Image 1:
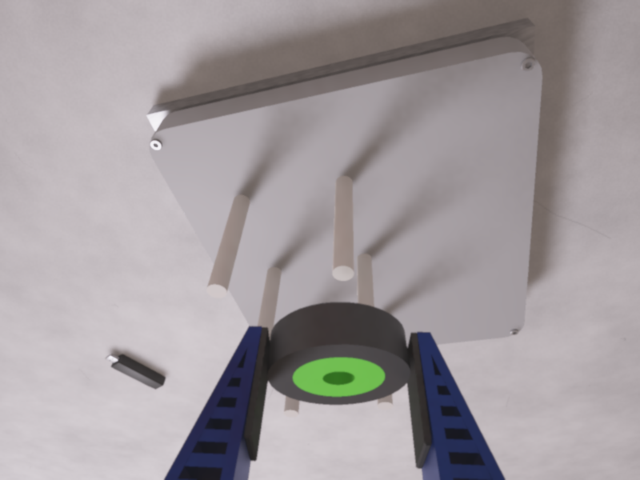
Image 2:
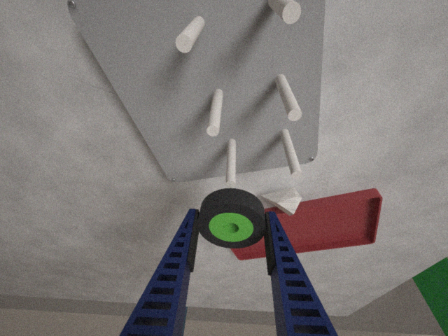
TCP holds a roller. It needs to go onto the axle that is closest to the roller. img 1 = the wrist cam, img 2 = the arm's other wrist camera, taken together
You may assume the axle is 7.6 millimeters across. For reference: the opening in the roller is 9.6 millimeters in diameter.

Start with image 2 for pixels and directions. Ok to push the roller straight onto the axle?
No. Swing the roller's rear end 2.7° to the right and 6.9° further from the camera, pivoting on its leading end. Move the roller 1.6 mm to the left and 1.6 mm further from the camera. Then guide it straight on.
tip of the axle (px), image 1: (343, 273)
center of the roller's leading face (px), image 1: (337, 336)
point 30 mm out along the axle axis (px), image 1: (342, 345)
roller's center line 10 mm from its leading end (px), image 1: (338, 366)
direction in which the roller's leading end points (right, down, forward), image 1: [-0.01, -0.76, 0.65]
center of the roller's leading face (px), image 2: (232, 211)
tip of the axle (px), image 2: (230, 184)
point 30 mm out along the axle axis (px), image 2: (229, 218)
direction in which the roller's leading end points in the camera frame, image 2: [0.09, -0.58, 0.81]
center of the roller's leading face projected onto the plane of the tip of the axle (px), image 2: (232, 183)
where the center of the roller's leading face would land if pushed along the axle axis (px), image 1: (338, 276)
